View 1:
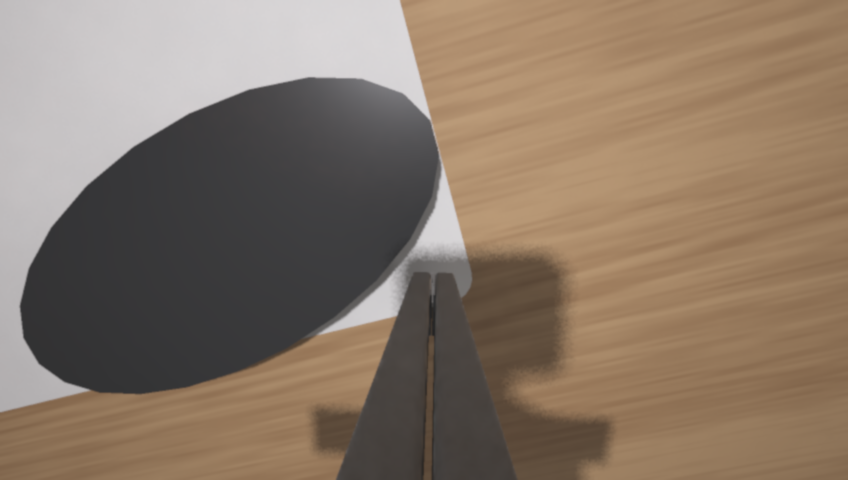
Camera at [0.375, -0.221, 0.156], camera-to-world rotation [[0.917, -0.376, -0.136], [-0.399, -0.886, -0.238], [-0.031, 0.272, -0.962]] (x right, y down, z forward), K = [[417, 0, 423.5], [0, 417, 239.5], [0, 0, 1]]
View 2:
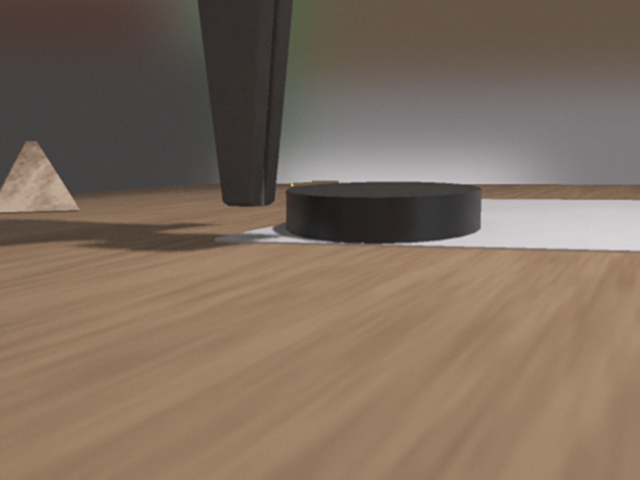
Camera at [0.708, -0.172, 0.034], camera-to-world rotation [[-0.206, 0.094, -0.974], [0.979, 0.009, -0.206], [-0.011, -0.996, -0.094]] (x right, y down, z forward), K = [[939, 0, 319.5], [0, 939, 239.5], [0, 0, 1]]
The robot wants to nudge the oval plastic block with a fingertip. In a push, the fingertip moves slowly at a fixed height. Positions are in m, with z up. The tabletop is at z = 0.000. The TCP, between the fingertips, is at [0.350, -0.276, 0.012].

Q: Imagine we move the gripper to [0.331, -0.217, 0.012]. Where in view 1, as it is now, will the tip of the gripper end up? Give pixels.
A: [314, 161]

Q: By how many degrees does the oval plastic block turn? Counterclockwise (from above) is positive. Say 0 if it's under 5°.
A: 27
